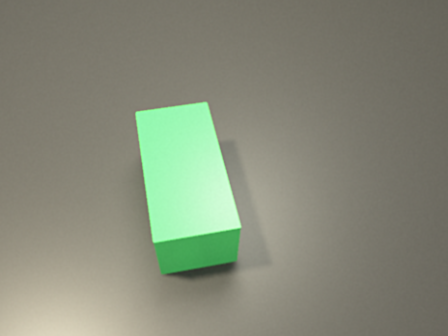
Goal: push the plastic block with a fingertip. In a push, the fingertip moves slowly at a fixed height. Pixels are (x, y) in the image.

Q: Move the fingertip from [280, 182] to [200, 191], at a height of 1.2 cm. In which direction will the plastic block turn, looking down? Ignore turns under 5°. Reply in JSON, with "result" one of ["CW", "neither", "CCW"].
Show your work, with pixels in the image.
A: In the image, it goes mostly left.
The center of mass is at [185, 184]. Projected to the push's height, it's at [185, 194].
The push's line passes through the center of mass.
Pushing left, through the center of mass, slides it with almost no turn.
Answer: {"result": "neither"}
